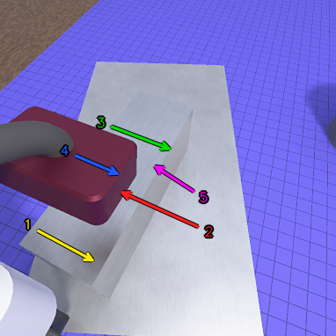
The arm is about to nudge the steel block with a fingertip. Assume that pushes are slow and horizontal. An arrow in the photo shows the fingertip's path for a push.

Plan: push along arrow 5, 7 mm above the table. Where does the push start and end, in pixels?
From [193, 191] to [155, 166]

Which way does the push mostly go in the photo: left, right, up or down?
left

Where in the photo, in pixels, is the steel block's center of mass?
[125, 184]

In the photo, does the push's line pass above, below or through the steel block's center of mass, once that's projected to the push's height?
Above it

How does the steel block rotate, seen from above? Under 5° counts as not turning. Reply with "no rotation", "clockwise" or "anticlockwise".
anticlockwise
